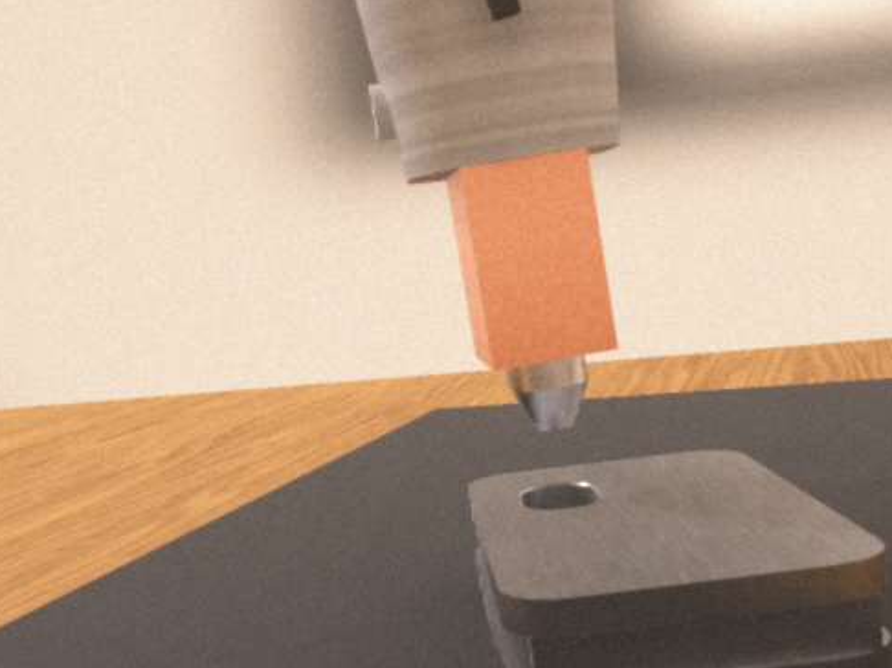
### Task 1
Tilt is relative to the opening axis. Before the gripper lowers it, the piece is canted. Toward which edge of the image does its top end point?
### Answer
Left

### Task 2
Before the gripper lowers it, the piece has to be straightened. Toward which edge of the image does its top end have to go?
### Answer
Right
